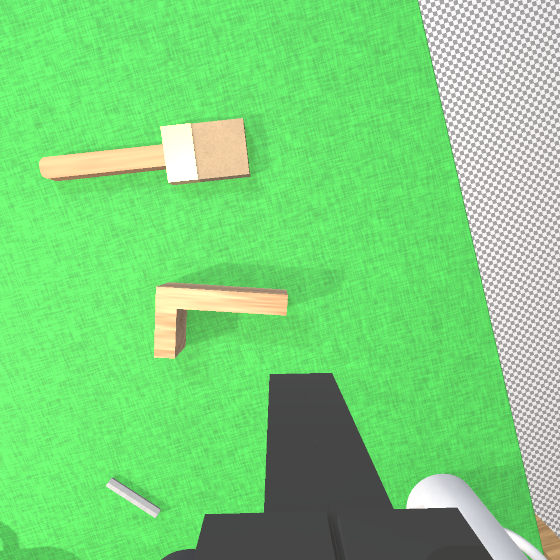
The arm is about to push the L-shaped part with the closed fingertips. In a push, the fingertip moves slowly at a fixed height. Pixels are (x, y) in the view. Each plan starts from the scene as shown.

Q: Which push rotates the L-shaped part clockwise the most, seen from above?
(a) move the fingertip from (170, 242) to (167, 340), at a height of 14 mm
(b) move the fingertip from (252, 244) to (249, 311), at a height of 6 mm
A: (b)
